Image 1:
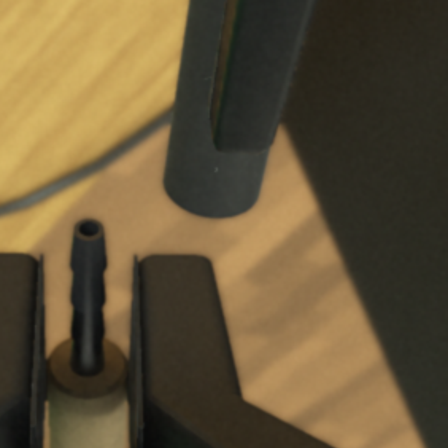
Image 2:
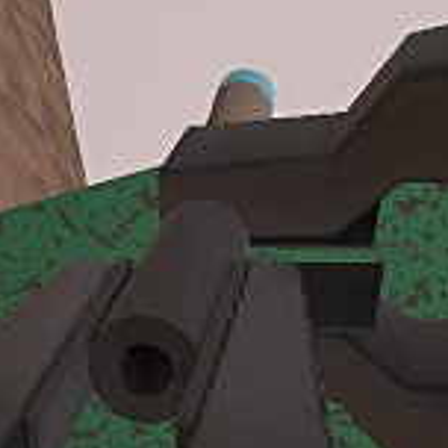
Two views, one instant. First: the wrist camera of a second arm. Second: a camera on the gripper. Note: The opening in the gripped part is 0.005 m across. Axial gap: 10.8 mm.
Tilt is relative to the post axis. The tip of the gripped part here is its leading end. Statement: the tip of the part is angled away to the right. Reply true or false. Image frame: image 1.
false
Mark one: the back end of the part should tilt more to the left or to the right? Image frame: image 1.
left
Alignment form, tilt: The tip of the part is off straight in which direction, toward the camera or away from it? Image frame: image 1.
The tip is off straight by 2° toward the camera.
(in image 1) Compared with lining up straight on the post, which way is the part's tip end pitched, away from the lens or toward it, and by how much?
Toward the lens, 2°
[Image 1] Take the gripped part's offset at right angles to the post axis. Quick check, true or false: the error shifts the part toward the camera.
True
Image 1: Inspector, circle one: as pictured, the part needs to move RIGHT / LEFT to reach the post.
Left
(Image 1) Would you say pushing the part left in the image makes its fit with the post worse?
No
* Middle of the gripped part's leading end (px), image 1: (210, 187)
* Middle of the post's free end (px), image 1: (88, 229)
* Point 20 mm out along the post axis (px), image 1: (90, 88)
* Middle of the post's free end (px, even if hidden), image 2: (184, 309)
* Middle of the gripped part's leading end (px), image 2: (204, 242)
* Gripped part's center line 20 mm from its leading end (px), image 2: (176, 302)
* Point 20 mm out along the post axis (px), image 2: (164, 381)
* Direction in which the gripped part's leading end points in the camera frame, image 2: [0.01, -0.30, 0.96]
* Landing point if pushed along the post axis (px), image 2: (213, 210)
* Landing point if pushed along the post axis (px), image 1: (202, 258)
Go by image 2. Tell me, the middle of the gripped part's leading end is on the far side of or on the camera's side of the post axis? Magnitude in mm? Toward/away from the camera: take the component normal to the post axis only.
13 mm to the camera's side
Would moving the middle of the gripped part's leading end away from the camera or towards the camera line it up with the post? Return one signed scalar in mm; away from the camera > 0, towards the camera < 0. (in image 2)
13
